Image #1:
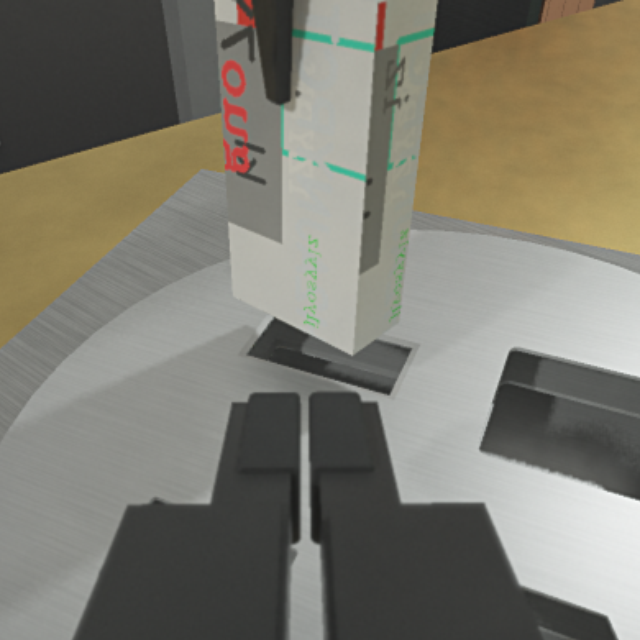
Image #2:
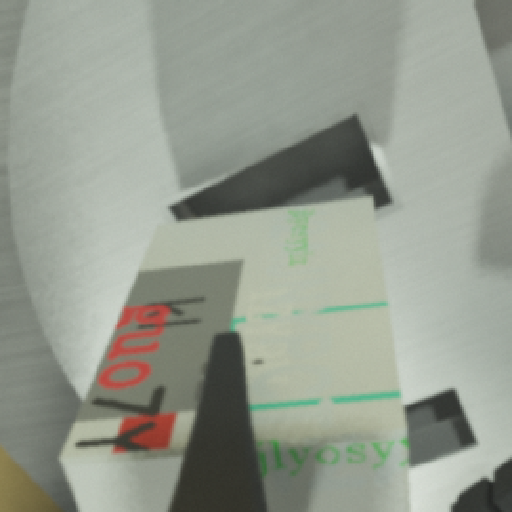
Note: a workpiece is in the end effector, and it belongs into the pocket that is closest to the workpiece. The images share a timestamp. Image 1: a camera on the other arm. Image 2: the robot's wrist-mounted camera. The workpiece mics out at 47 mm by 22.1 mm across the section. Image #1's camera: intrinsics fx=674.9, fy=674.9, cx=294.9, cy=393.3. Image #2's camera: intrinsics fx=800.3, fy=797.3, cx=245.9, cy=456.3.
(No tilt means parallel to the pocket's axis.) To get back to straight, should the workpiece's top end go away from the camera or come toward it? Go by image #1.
Toward

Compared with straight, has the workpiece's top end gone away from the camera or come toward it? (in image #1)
Away

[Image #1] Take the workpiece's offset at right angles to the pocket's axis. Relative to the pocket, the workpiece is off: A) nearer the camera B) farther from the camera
A

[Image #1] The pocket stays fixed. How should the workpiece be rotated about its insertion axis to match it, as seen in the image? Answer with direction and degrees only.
counterclockwise 17.6 degrees

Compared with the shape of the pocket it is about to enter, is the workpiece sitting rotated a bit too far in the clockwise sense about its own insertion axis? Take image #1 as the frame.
Yes

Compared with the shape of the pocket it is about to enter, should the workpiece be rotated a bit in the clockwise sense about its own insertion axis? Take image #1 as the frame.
No

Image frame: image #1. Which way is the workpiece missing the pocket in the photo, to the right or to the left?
It's missing it to the left.

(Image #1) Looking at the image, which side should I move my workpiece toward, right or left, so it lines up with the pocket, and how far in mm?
Right, 4.9 mm

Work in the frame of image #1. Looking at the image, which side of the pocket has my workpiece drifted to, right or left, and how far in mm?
Left, 4.9 mm
